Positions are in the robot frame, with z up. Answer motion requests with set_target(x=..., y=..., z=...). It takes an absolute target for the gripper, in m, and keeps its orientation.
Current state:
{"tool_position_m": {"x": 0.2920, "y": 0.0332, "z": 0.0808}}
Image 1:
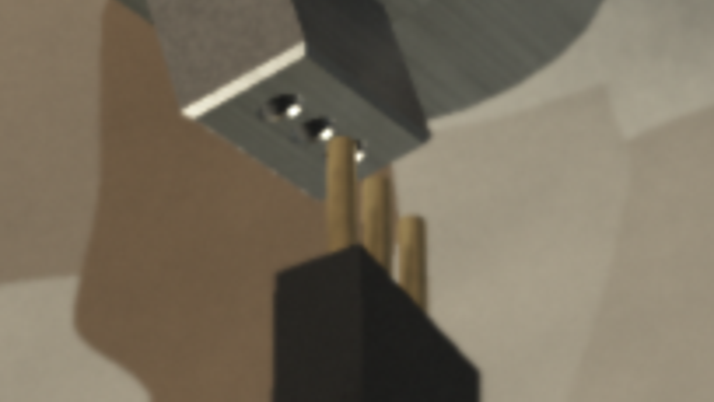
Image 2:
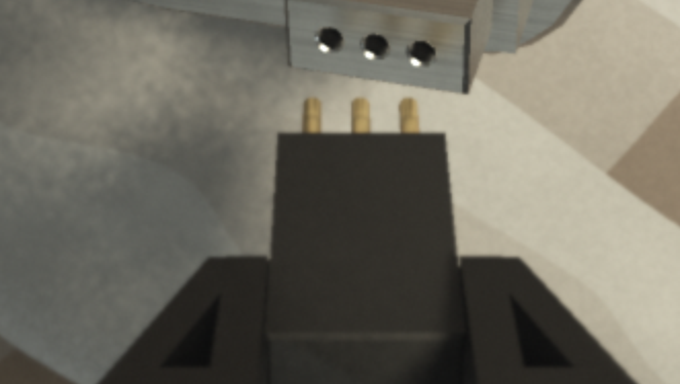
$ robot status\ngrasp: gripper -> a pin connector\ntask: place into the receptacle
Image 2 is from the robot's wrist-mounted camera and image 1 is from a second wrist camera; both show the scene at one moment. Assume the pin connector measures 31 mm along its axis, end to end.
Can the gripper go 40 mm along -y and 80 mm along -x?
set_target(x=0.2120, y=-0.0068, z=0.0808)

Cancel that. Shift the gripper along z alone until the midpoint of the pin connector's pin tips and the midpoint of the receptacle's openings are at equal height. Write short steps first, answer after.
Now at {"x": 0.2920, "y": 0.0332, "z": 0.0808}
Move by {"x": 0.0000, "y": 0.0000, "z": -0.0042}
x: 0.2920 + 0.0000 = 0.2920
y: 0.0332 + 0.0000 = 0.0332
z: 0.0808 - 0.0042 = 0.0766
So: set_target(x=0.2920, y=0.0332, z=0.0766)
